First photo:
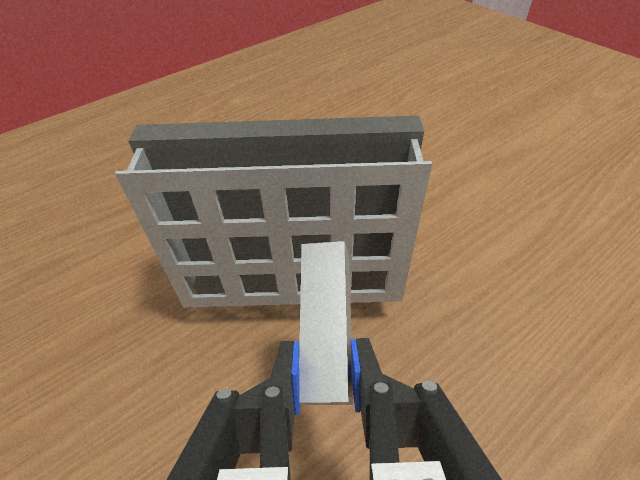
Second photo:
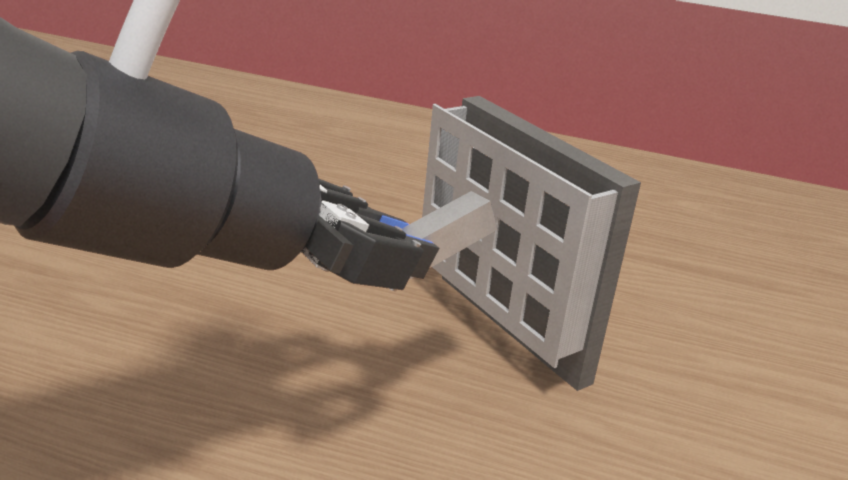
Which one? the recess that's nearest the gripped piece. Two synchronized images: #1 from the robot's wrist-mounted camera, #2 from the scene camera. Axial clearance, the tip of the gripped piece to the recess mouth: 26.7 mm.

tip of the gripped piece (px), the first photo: (326, 250)
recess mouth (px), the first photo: (308, 204)
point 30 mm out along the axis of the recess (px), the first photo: (308, 253)
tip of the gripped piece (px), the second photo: (484, 210)
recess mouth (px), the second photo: (514, 191)
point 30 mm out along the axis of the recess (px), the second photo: (471, 201)
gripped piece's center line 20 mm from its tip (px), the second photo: (454, 226)
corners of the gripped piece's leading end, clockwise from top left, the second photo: (471, 190), (490, 200), (497, 229), (478, 218)
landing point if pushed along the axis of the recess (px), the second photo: (522, 200)
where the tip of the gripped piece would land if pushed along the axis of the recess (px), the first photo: (324, 207)
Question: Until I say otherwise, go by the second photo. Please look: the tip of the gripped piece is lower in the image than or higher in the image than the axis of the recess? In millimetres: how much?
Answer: 6.1 mm lower
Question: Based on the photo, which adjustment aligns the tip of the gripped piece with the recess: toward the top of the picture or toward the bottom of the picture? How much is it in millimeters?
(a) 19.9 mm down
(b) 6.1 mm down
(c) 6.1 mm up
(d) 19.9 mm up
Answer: c
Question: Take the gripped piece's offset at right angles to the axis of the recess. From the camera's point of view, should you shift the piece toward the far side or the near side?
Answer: The far side
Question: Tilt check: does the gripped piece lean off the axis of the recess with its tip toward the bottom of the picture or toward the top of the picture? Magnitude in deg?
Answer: 13.9° up
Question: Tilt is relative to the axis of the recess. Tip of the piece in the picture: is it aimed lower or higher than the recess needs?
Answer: higher
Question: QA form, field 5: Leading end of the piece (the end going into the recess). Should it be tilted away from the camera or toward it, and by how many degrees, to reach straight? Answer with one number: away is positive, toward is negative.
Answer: 11.0°
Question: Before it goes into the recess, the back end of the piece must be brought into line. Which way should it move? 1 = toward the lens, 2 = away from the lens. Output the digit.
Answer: 1
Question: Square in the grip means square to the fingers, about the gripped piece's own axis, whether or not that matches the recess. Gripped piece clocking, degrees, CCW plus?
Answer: +9.0°
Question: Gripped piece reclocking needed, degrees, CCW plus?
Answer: -9.0°
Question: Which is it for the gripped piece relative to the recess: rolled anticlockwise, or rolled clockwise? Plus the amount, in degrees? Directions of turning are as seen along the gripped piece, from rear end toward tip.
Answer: 8.5° anticlockwise
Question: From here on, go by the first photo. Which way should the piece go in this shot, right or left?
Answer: It should go left.
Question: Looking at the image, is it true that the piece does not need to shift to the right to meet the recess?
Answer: Yes
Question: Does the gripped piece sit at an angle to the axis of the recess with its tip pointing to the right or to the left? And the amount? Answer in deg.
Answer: 0.9° right
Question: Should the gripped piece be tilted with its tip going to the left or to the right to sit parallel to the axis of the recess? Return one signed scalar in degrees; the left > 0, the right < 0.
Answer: 0.9
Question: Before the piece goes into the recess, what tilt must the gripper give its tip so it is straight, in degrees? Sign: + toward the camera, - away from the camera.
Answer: -17.7°
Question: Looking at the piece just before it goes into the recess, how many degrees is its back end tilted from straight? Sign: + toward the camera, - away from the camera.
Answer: -17.7°
